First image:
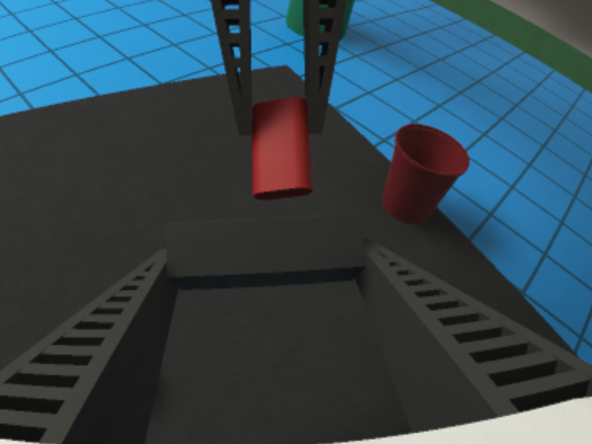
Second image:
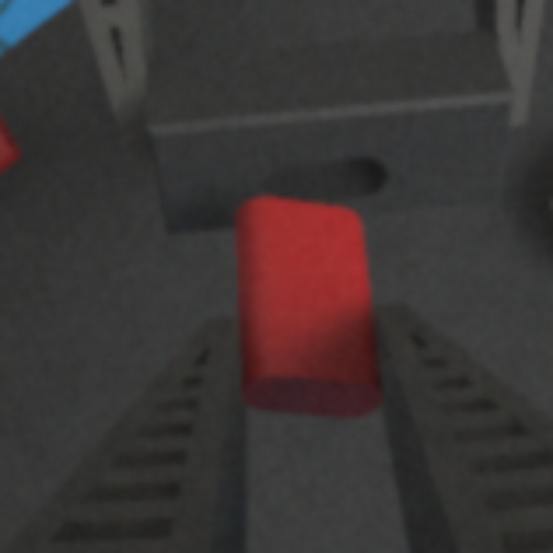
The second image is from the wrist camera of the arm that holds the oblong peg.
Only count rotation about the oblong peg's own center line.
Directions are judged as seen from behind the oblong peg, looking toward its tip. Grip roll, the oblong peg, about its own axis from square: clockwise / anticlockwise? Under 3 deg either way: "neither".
clockwise
